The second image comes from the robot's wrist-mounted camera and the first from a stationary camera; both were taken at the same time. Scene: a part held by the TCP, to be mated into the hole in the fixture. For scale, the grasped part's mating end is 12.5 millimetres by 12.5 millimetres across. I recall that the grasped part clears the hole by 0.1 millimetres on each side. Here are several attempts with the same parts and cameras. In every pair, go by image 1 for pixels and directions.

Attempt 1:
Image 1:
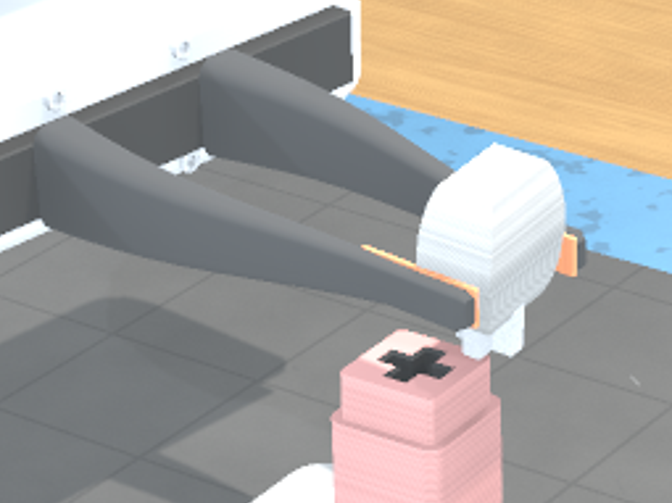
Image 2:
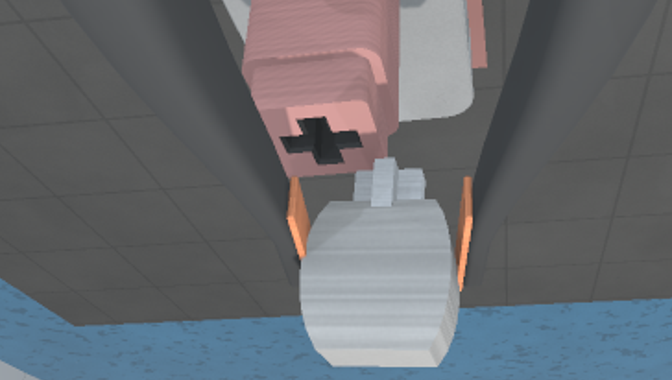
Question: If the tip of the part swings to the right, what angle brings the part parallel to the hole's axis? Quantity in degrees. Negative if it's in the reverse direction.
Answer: 1

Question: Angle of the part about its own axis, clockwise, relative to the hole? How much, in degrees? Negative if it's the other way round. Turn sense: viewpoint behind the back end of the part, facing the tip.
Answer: 0

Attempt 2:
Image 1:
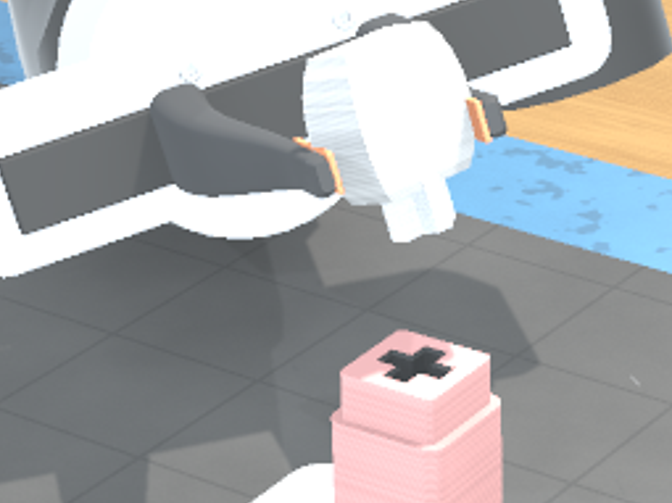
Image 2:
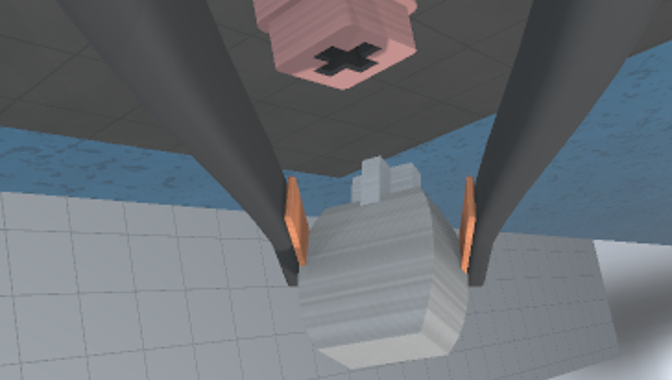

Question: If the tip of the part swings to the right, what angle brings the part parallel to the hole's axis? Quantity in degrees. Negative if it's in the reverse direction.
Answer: -16

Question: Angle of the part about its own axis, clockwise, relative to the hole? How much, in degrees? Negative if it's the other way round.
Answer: 15

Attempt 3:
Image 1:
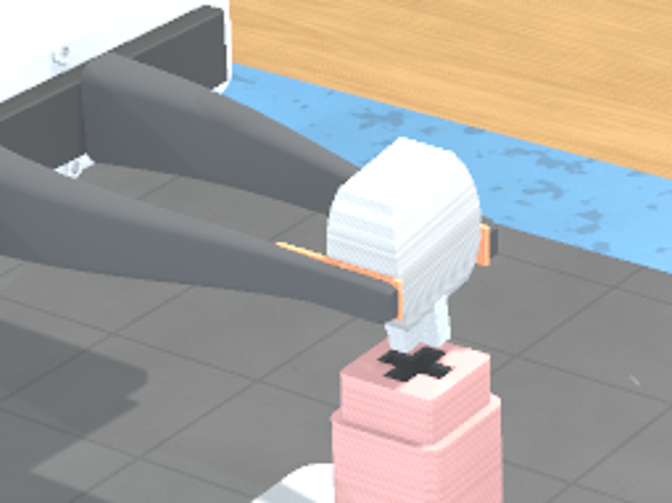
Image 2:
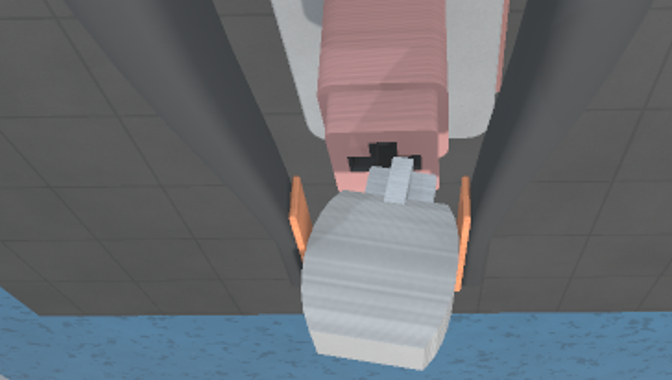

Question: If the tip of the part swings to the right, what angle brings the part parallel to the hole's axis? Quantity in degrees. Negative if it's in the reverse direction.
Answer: -5

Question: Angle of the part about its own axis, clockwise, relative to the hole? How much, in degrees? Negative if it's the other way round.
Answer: 3

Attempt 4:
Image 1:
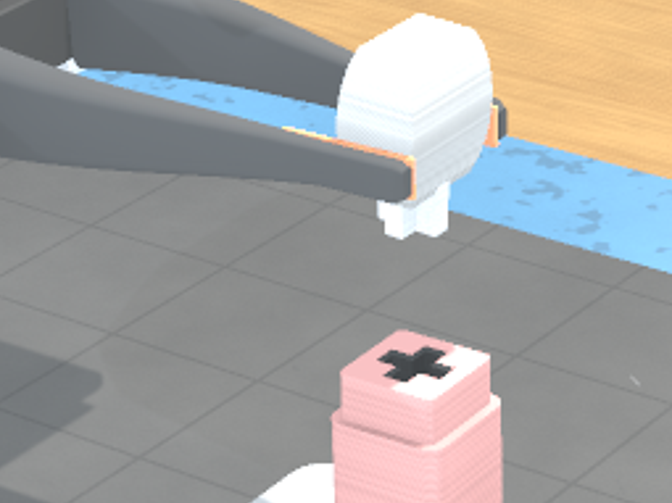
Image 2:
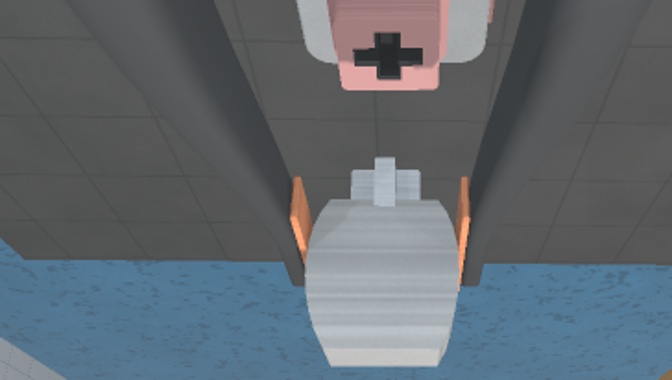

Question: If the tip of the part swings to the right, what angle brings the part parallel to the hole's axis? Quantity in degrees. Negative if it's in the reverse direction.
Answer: 2

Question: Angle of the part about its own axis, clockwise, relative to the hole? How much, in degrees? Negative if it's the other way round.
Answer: 0

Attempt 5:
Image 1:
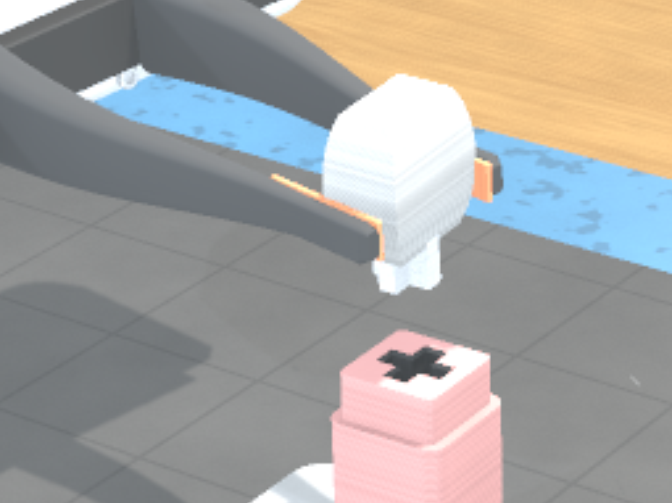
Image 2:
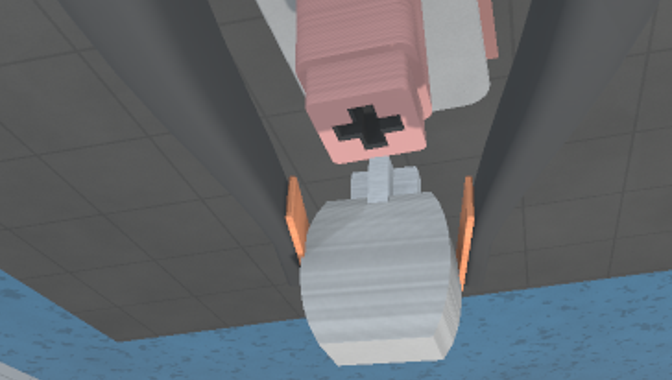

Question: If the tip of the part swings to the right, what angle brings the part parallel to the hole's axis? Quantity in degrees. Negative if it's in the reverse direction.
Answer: -2

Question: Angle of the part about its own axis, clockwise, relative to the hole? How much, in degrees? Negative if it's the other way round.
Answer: 1

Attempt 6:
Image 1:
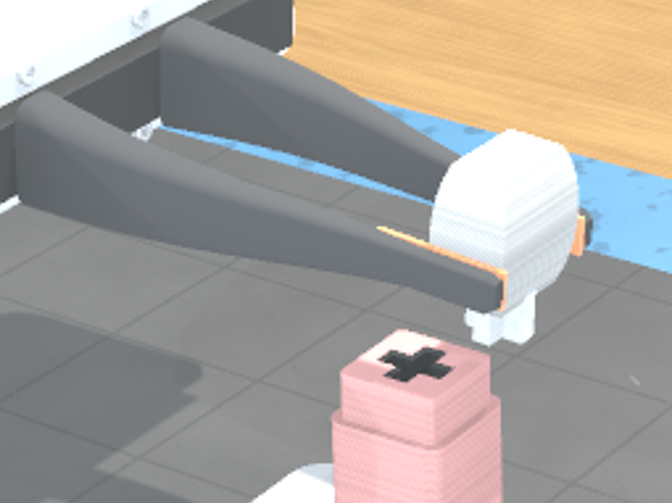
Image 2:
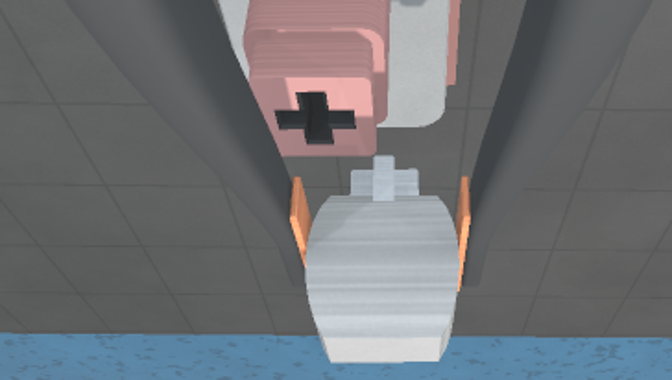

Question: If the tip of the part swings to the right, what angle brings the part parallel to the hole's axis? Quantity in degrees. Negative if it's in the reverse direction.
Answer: 3

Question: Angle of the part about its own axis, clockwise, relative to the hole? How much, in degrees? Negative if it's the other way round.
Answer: 1
